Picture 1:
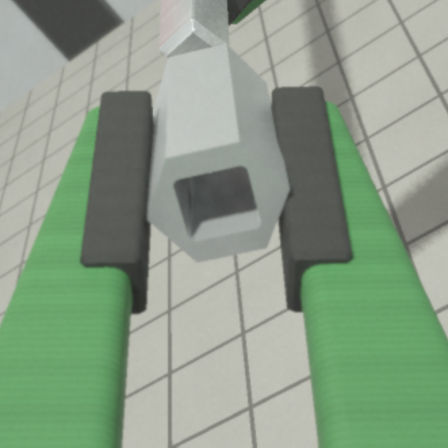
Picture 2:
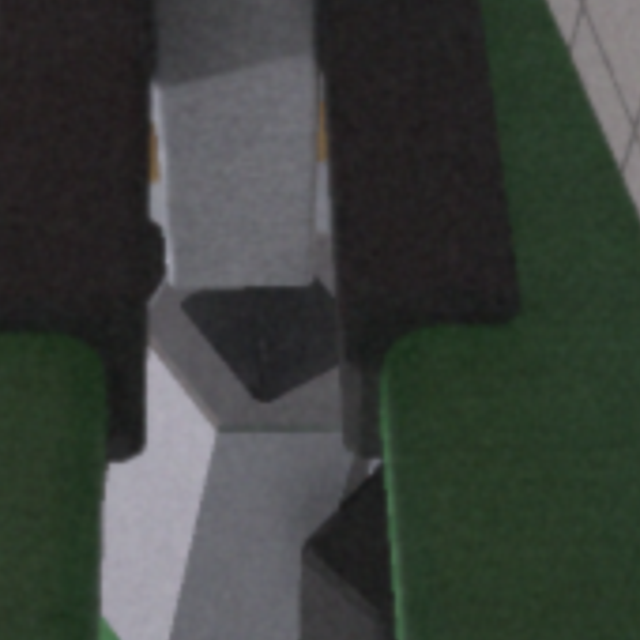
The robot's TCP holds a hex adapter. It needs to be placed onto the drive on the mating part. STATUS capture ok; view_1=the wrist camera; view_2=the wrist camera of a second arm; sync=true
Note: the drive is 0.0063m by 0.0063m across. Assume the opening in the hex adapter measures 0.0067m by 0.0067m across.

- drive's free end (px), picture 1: (194, 53)
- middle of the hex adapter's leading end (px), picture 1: (209, 94)
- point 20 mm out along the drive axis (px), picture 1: (193, 168)
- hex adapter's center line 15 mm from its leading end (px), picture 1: (214, 158)
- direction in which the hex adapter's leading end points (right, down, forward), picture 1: [0.01, -0.43, 0.90]
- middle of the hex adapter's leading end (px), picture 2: (275, 324)
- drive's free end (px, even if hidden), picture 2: (240, 232)
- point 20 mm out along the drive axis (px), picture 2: (243, 416)
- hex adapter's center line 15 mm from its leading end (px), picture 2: (231, 502)
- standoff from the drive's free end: 7.5 mm
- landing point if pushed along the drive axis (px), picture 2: (275, 249)
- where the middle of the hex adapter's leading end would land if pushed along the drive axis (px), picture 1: (208, 56)
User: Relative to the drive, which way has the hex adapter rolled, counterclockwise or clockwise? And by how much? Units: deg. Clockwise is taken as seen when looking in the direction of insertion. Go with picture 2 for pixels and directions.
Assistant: 34° clockwise
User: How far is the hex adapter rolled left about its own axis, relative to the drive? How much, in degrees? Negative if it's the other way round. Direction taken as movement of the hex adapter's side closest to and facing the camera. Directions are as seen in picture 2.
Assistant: -34
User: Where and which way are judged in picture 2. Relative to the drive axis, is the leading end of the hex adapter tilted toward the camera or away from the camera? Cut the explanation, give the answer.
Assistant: away
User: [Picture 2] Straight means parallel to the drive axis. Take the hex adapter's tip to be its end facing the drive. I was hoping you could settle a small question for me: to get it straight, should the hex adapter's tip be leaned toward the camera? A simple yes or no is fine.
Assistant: Yes
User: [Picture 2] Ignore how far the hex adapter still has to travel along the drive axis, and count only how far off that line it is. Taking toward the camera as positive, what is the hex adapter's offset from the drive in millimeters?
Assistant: 0.9 mm
